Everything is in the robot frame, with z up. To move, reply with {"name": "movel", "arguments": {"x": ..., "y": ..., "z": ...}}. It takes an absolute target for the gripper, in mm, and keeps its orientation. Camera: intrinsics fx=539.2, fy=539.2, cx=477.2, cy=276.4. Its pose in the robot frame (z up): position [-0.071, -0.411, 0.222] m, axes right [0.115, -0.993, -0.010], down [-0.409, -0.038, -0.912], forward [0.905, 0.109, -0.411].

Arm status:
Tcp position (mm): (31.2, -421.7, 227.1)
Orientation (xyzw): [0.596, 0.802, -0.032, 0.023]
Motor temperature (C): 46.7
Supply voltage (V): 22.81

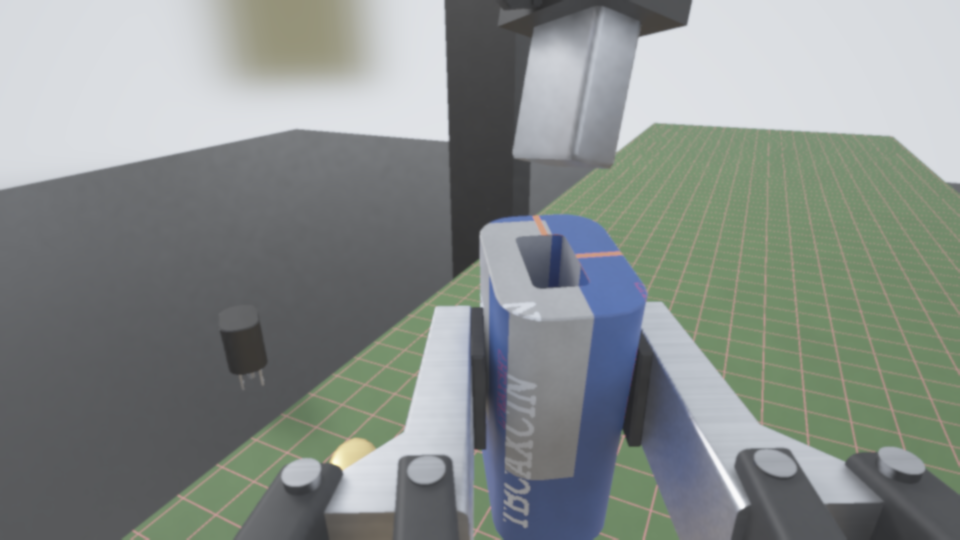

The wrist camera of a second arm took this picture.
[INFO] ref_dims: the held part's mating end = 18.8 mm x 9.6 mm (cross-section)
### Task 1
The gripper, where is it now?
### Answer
(31.2, -421.7, 227.1)

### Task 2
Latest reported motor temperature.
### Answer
46.7 C

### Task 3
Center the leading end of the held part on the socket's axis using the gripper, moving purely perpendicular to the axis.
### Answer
{"name": "movel", "arguments": {"x": 25.5, "y": -421.1, "z": 226.4}}
